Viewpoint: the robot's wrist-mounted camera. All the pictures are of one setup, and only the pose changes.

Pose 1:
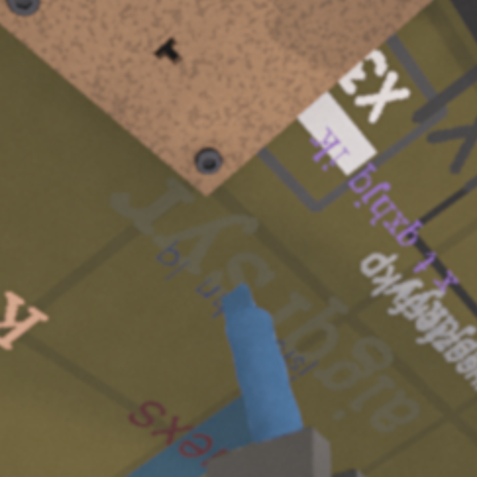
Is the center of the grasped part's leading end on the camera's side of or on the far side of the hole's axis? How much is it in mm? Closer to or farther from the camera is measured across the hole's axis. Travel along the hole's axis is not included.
0.3 mm to the camera's side

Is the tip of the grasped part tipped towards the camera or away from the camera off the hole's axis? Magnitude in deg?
2.7 degrees away
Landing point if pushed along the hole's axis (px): (164, 53)
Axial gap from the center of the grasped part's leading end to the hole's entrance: 61.8 mm

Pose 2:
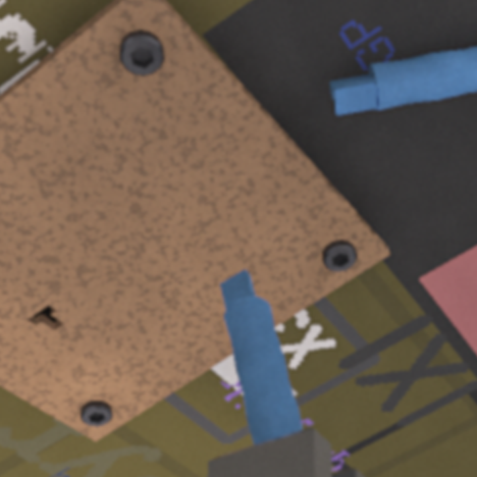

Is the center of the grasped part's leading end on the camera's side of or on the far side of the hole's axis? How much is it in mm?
19.6 mm to the camera's side

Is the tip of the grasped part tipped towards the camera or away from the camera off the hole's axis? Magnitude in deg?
1.6 degrees away
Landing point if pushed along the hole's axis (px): (222, 196)
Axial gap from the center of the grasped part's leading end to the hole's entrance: 16.9 mm

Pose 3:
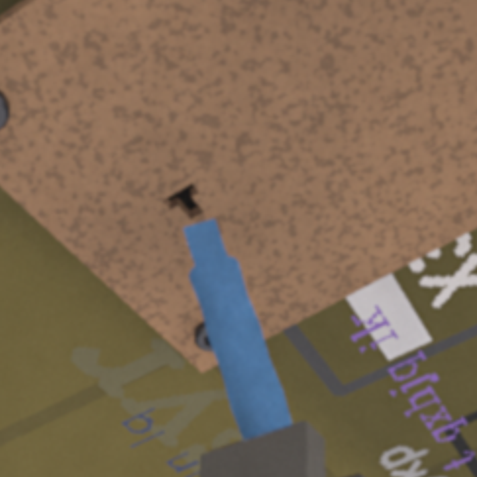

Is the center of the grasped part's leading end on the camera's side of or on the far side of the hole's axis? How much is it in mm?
0.7 mm to the camera's side

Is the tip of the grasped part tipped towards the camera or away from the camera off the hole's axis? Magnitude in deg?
16.8 degrees towards
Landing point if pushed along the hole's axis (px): (196, 198)
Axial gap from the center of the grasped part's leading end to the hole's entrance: 6.0 mm

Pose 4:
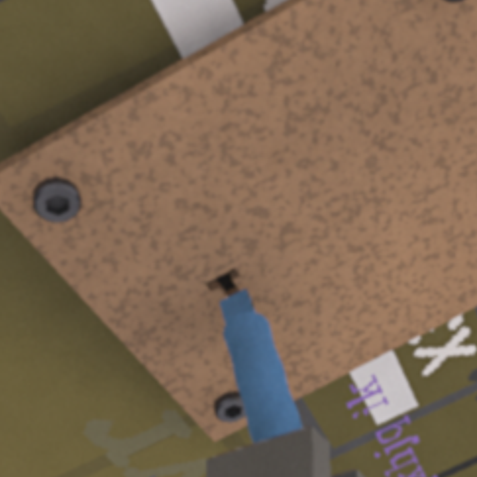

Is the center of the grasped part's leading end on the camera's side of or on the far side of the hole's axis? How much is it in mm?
1.6 mm to the far side

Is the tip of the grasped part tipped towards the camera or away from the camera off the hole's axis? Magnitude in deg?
5.0 degrees away
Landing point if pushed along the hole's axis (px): (235, 294)
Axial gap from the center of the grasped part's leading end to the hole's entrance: 2.0 mm

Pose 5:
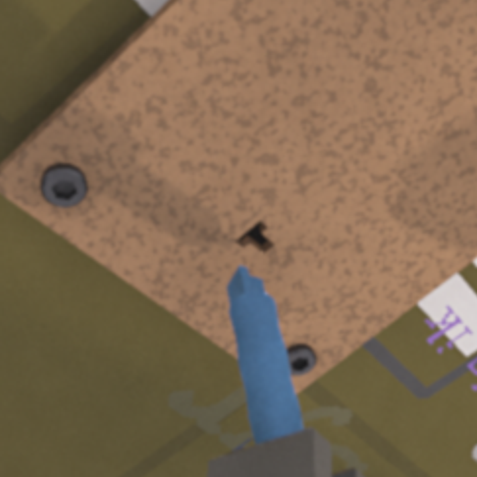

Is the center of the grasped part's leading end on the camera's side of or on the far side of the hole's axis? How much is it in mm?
1.4 mm to the far side

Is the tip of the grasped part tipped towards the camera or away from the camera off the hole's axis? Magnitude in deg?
3.2 degrees towards
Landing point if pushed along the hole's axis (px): (239, 255)
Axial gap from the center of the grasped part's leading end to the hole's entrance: 4.5 mm

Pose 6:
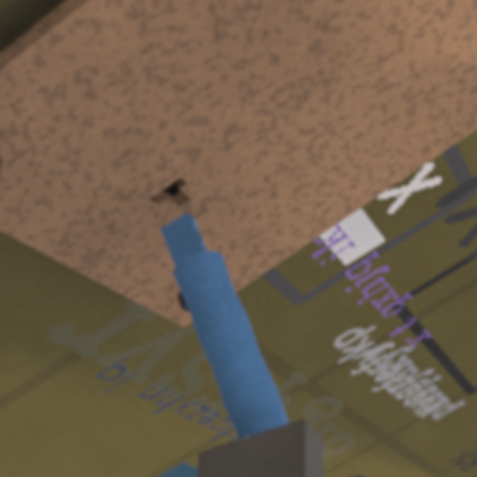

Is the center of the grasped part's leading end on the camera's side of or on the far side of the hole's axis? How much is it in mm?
1.2 mm to the camera's side

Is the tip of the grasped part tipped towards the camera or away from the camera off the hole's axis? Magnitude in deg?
3.9 degrees towards
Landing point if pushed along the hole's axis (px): (166, 192)
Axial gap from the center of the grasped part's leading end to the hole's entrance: 4.7 mm

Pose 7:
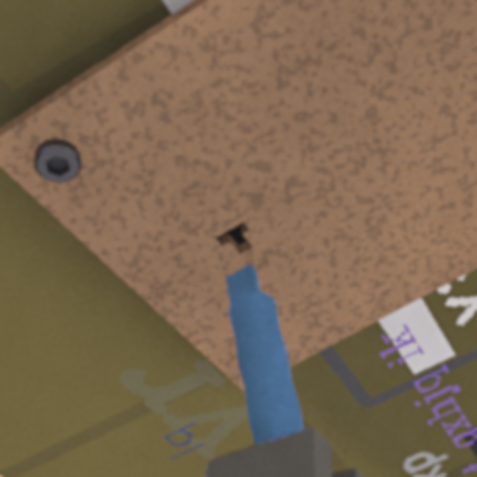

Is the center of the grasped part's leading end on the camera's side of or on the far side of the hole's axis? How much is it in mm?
0.0 mm

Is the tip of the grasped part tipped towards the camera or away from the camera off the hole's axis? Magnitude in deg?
0.0 degrees
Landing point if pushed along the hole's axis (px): (238, 240)
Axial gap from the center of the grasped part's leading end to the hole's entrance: 7.0 mm

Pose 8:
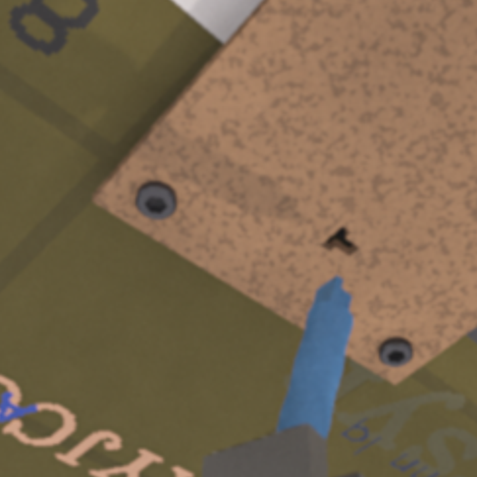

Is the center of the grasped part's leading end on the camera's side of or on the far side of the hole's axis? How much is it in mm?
0.5 mm to the camera's side

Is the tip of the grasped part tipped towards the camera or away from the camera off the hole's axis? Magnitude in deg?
2.1 degrees away
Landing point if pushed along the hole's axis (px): (334, 241)
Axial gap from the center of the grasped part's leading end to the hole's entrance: 9.0 mm
